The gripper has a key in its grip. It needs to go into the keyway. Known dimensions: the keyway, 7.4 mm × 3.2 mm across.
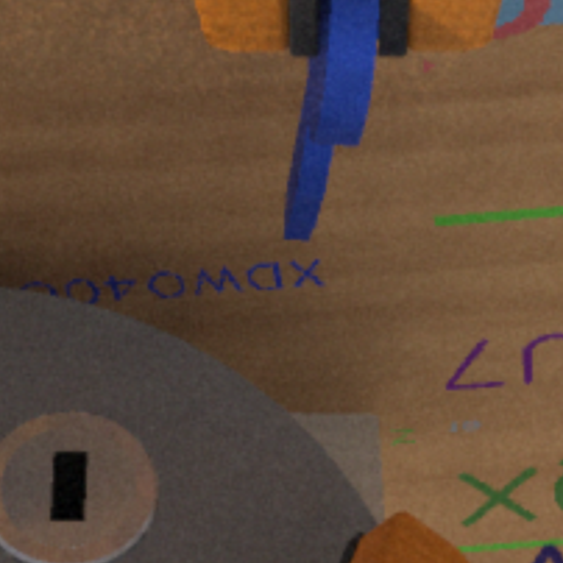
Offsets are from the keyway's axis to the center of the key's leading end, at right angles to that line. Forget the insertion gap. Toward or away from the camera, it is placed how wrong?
Too far away from the camera
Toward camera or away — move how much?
25.5 mm toward the camera.
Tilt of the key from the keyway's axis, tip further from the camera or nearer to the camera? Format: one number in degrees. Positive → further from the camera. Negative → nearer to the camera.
12
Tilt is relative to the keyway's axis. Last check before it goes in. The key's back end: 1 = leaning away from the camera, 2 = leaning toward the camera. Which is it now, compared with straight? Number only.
2
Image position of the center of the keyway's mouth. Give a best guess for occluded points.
(69, 485)
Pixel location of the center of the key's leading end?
(296, 230)
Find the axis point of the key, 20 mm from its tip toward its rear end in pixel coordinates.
(315, 139)
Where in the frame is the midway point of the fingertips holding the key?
(348, 16)
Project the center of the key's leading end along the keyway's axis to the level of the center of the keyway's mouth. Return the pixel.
(288, 282)
